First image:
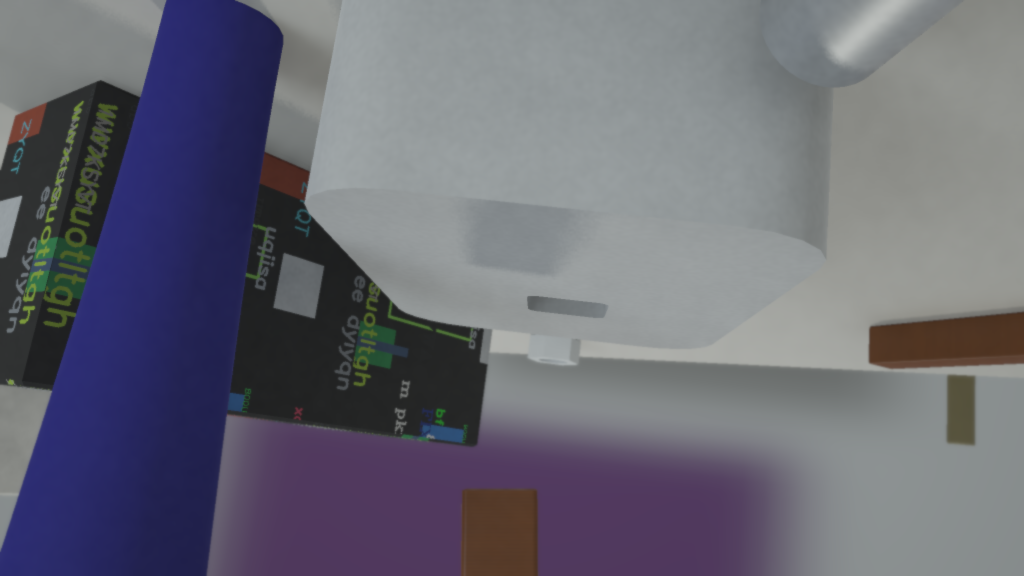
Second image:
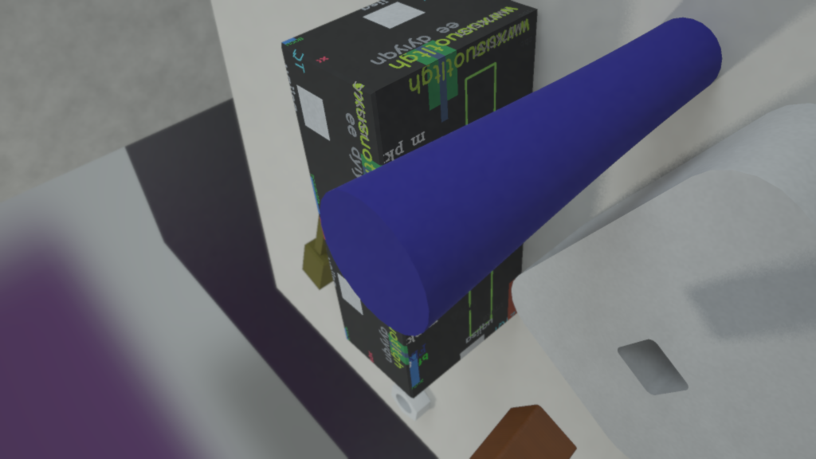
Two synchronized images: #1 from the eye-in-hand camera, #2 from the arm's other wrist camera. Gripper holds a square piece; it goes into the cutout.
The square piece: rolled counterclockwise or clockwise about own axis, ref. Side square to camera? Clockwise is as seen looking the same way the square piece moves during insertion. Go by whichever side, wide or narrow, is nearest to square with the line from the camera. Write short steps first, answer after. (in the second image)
Across its leading end, its midline runs from (523, 406) to (561, 449)
Square to the camera, that would run from (519, 408) to (566, 447)
So it's rolled about 22° clockwise
Final answer: Clockwise
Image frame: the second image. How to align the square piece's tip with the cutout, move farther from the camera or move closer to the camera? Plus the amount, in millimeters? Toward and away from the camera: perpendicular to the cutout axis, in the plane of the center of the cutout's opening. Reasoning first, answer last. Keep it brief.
The second image: leading end at (542, 427), cutout at (651, 367)
The first image: leading end at (500, 489), cutout at (566, 307)
Let g be the gap along the axis, d the offset away from the second image's camera, and s the offset to the right in the second image
s ≈ -5.7 mm
In the second image it looks 19.6 mm out along the axis: 0.81 g + 0.58 d + 0.02 s = 19.6
In the first image it looks 25.2 mm out along the axis: 0.98 g + 0.18 d - 0.06 s = 25.2
Solving: g = 25.7 mm, d = -1.9 mm
Final answer: 1.9 mm farther
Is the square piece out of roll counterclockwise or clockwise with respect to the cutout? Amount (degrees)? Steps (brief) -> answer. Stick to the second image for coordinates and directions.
Across its leading end, its midline runs from (523, 406) to (561, 449)
Matched to the cutout, that would run from (522, 406) to (562, 449)
So it's rolled about 2° clockwise
Final answer: 2° clockwise
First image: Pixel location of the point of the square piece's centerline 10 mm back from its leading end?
(500, 568)
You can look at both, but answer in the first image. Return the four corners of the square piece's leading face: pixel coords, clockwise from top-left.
(461, 490), (465, 488), (535, 488), (537, 490)
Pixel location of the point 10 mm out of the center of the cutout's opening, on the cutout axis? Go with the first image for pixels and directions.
(558, 378)
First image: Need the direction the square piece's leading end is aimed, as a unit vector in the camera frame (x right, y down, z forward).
[0.00, -0.98, 0.22]
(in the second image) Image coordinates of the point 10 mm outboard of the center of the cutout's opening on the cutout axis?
(619, 400)
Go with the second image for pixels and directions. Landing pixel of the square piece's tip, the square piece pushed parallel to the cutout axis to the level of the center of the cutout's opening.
(631, 340)
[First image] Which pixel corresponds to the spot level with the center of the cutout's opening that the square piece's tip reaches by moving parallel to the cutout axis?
(523, 302)
